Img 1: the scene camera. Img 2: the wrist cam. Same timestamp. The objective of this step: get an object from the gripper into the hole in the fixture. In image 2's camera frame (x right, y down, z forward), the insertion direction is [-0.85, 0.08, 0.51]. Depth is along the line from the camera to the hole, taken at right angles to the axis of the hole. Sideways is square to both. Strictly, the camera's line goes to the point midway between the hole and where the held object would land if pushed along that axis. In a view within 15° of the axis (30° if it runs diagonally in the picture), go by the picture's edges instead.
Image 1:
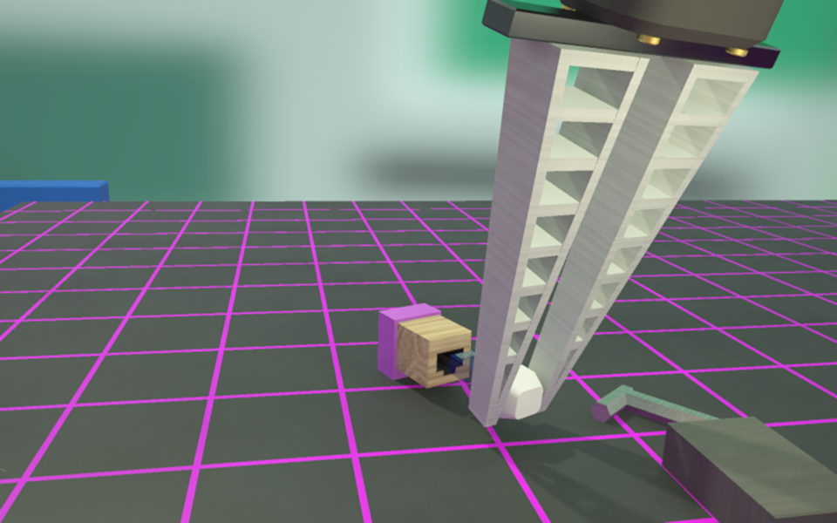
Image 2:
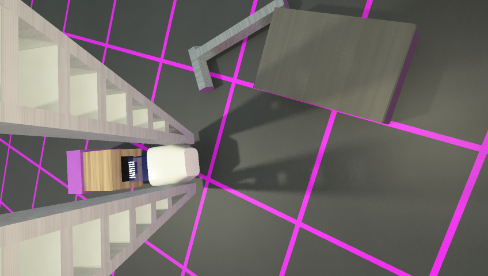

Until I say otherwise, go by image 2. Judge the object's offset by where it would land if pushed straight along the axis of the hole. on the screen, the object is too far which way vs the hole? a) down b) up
a
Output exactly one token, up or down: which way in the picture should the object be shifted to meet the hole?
up
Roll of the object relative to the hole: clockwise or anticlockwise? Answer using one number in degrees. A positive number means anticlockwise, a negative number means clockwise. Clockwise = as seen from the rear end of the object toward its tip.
-1.6
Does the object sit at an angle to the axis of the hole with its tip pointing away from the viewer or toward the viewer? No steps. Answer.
Toward
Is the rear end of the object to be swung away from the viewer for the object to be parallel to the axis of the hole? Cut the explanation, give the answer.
No
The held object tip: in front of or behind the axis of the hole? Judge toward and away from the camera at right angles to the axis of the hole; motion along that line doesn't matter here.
In front
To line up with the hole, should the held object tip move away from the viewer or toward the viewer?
Away
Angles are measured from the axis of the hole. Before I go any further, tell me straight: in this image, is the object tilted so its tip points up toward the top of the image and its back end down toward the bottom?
No
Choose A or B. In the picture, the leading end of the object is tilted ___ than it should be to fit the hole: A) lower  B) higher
A
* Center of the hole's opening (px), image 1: [450, 359]
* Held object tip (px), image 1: [461, 360]
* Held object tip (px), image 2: [133, 169]
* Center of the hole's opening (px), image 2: [127, 168]
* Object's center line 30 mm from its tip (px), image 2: [184, 162]
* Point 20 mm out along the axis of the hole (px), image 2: [156, 167]
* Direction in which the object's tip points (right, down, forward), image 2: [-0.89, 0.14, 0.44]
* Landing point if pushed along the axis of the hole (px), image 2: [123, 170]
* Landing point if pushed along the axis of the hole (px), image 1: [448, 353]
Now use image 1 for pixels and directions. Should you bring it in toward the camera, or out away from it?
Out away from it
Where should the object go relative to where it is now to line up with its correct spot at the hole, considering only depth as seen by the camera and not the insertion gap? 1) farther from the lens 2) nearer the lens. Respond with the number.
1
